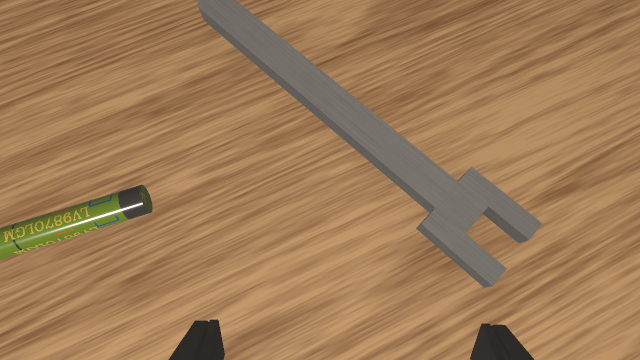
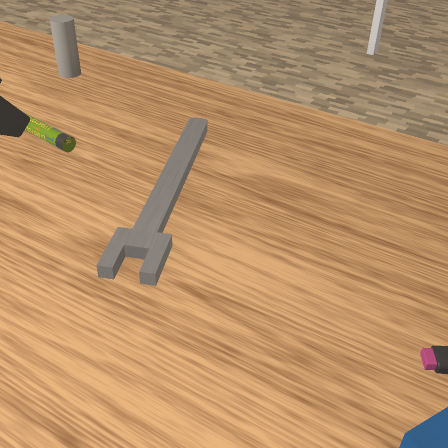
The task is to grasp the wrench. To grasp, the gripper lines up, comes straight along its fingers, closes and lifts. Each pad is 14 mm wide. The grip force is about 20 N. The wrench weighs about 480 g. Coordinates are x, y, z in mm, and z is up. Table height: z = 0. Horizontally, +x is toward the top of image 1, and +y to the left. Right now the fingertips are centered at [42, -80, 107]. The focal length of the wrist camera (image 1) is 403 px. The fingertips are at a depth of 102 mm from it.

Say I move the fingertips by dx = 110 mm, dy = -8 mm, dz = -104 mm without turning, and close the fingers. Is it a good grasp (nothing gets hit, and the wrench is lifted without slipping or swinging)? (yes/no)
no

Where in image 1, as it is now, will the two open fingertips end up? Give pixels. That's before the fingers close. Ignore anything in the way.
[290, 124] and [400, 126]

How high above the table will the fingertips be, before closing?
3 mm
